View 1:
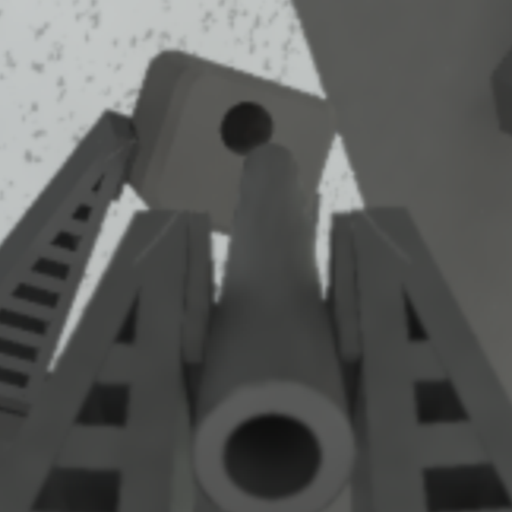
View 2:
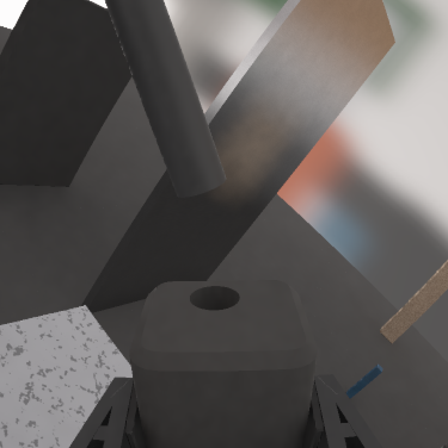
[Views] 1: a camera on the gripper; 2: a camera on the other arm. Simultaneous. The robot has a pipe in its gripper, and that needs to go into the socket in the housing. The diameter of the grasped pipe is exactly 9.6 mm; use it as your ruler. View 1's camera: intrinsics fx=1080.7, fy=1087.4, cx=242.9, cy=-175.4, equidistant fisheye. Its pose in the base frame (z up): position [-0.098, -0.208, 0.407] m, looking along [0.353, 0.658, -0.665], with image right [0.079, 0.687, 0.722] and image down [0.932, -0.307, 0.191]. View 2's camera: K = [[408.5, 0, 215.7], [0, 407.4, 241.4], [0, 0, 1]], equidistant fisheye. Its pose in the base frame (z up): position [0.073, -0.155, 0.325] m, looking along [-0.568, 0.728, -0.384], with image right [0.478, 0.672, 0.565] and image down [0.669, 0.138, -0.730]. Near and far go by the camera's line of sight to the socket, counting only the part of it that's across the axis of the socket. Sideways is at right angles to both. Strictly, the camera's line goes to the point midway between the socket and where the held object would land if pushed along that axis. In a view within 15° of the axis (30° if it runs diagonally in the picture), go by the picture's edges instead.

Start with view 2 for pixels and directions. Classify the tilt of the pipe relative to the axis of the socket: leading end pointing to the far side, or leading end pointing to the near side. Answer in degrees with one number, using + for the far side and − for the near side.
2
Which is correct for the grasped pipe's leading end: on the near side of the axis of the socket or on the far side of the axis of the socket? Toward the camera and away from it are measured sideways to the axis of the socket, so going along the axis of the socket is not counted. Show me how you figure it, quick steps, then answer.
View 2: leading end at x=201, y=186, socket at x=214, y=297
View 1: leading end at x=270, y=170, socket at x=247, y=128
Let g be the gap along the axis, d the offset away from view 2's camera, and s the offset to the right in view 2
s ≈ -2.0 mm
In view 2 it looks 20.3 mm out along the axis: 0.87 g + 0.48 d + 0.01 s = 20.3
In view 1 it looks 4.5 mm across the axis (down is positive): -0.98 d - 0.22 s = 4.5
Solving: g = 25.6 mm, d = -4.1 mm
Answer: near side
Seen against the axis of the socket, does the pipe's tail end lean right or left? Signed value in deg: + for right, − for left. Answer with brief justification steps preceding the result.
Leading end at x=201, y=186
30 mm back along its center line: x=145, y=31
If it were straight, that would be at x=197, y=22
The difference has a component of 51.9 px left
At about 5.78 px/mm, that's 51.9 / 5.78 = 9.0 mm
Its tail end leans asin(9.0 / 30) = 17° that way, so its leading end points right
Answer: -17
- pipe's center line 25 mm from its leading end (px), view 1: x=270, y=192
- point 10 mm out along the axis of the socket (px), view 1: x=261, y=136
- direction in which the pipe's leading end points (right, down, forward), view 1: [0.02, 0.18, 0.98]
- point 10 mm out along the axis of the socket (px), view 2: x=213, y=255
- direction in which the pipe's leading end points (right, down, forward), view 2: [0.32, 0.87, 0.38]
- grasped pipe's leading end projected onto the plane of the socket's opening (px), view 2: x=205, y=307
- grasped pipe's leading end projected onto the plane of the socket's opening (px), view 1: x=231, y=146
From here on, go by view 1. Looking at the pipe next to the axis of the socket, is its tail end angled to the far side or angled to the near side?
near side
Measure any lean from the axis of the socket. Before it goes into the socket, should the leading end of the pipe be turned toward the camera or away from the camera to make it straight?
toward
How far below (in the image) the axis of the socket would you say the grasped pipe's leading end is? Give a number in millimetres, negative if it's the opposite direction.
4.5
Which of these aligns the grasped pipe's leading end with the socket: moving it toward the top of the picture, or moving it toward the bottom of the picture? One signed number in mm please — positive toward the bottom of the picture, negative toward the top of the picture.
-4.5
